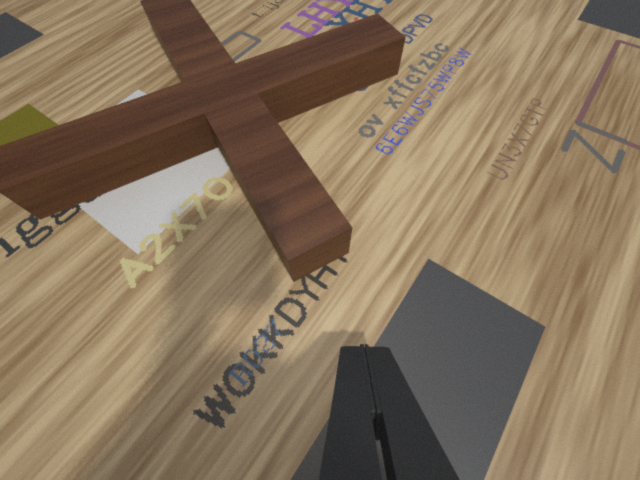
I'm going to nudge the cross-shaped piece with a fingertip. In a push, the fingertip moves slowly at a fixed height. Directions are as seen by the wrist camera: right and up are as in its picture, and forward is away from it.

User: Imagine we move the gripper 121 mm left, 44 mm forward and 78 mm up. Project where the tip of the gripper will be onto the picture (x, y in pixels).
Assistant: (51, 124)

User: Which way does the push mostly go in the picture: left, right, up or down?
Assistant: left

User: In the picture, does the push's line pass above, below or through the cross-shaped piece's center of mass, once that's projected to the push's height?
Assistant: Below it

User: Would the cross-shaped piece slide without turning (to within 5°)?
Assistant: No.

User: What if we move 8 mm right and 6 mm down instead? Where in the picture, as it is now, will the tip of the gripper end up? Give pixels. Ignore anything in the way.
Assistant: (392, 379)
